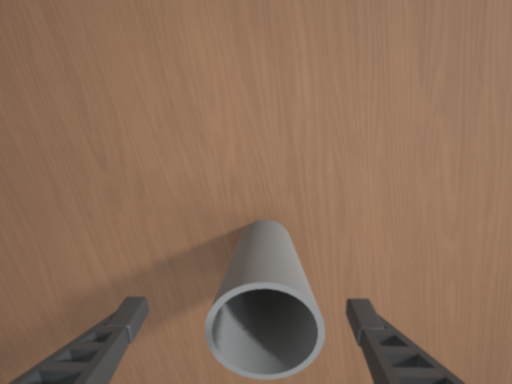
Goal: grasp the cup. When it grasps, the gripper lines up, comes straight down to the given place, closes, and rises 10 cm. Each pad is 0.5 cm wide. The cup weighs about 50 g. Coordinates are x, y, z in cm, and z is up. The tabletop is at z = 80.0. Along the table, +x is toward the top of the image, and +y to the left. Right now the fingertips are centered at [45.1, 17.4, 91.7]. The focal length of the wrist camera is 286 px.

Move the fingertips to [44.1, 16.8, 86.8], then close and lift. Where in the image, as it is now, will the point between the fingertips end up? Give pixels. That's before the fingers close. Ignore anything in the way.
[263, 262]

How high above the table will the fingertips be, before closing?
6.8 cm

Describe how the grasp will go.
It slips out as the fingers close.
